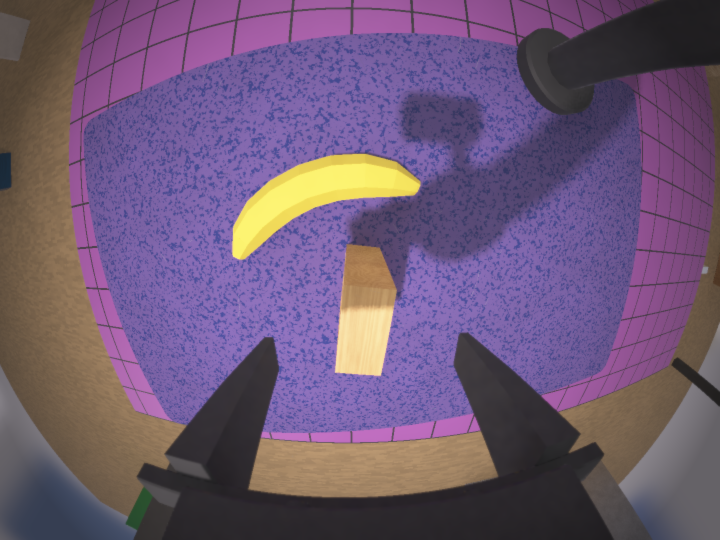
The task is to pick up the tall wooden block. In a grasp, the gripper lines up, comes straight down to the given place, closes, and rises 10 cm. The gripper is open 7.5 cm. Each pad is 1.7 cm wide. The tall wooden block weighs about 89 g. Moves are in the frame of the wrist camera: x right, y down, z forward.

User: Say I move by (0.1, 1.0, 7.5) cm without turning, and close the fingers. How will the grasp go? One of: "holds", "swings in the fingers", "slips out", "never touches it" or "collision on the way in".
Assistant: holds

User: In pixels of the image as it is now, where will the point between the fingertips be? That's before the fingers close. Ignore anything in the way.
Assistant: (366, 335)

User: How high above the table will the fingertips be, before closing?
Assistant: 6.6 cm
